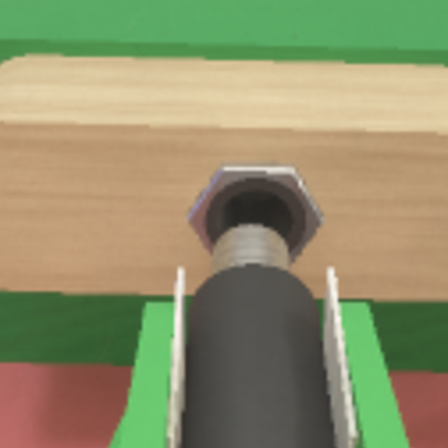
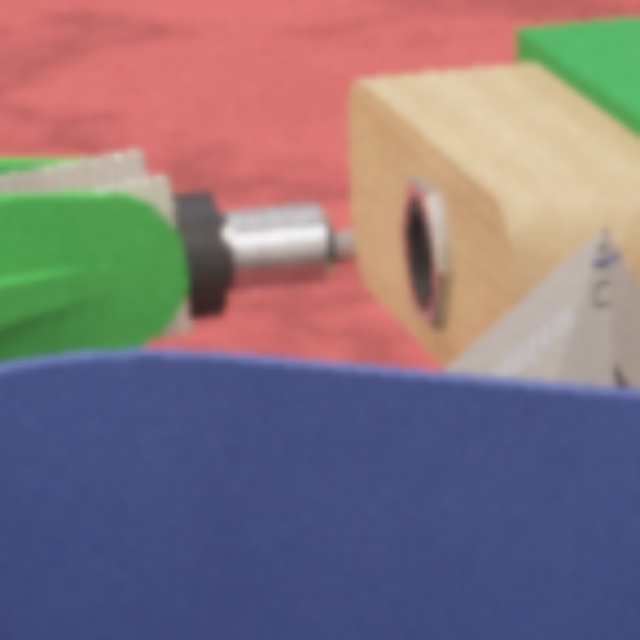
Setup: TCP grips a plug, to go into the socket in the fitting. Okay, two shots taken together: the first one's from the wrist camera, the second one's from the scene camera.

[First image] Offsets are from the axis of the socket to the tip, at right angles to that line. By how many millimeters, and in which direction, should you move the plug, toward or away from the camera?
2 mm away from the camera

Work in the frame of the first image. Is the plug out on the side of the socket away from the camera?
No

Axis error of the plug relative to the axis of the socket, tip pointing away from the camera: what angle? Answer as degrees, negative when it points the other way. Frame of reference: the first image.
0.0
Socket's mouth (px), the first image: (255, 222)
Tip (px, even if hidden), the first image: (250, 251)
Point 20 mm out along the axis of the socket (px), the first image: (259, 310)
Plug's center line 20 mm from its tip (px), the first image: (254, 352)
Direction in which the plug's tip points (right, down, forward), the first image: [0.00, -0.39, 0.92]
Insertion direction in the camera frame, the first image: [0.00, -0.39, 0.92]
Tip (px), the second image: (329, 242)
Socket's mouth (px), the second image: (419, 253)
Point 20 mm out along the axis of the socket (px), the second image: (255, 270)
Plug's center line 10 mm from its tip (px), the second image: (247, 250)
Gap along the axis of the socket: 11 mm
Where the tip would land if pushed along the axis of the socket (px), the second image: (416, 233)
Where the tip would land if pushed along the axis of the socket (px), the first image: (248, 207)
